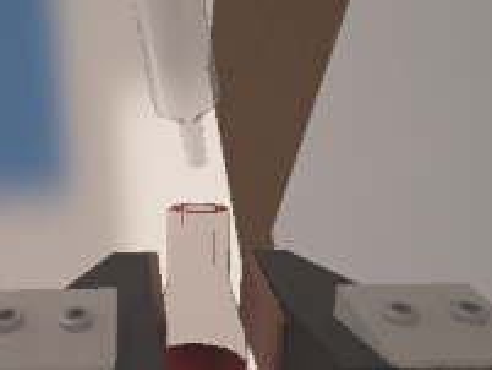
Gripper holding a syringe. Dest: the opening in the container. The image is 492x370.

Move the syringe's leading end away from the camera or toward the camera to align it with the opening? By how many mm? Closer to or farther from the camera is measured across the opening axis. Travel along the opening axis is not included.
Unclear from this view: somewhere between 23.0 mm toward and 13.0 mm toward. A closer look or another angle would help.
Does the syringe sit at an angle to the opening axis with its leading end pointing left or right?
right
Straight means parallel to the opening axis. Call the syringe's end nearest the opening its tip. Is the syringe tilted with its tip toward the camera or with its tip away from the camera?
It's tilted 18° with its tip away from the camera.
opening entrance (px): [199, 207]
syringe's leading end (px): [197, 164]
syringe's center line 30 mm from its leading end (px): [172, 21]
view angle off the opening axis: 79°
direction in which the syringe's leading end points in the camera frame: [0.20, 0.89, 0.41]
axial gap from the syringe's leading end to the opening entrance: 5.7 mm
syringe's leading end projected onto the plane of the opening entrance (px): [197, 190]
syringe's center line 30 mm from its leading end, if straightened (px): [198, 17]
